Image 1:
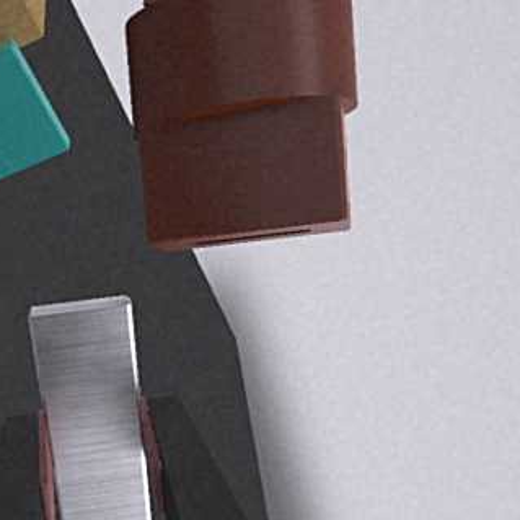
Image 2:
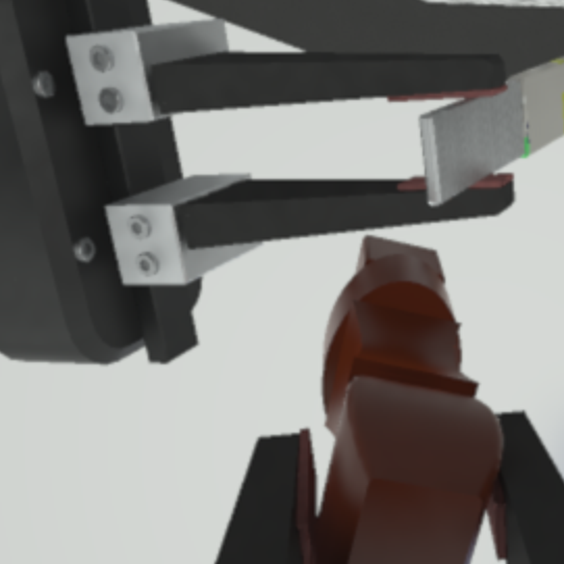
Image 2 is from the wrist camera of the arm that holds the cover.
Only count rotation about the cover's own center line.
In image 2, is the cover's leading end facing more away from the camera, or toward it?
Away
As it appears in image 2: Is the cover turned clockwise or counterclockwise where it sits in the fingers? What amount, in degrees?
Clockwise, 18.1°
